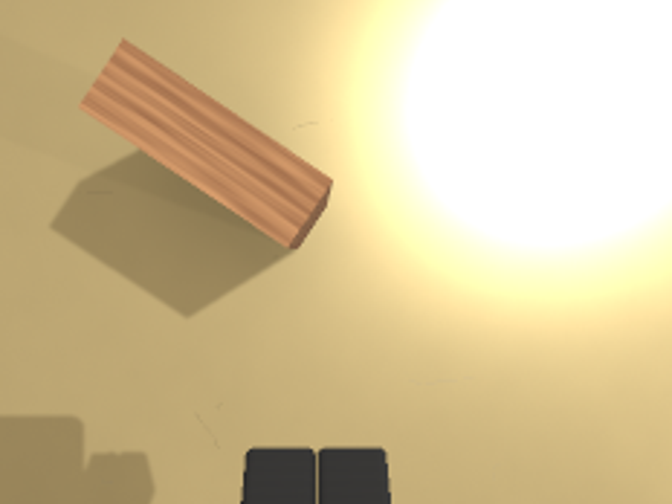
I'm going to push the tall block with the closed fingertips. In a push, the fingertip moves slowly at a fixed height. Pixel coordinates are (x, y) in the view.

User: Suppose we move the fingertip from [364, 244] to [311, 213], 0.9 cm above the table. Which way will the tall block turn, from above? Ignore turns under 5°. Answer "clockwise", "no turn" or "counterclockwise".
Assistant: no turn
